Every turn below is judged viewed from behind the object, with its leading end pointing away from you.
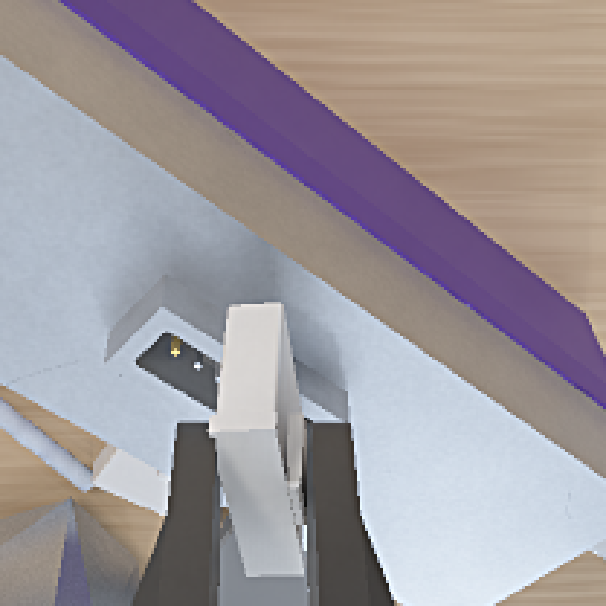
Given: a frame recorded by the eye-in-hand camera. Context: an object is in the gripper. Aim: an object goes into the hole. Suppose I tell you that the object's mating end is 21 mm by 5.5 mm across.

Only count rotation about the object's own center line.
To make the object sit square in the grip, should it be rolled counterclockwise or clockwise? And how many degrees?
8 deg clockwise

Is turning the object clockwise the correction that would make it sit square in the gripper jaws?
Yes
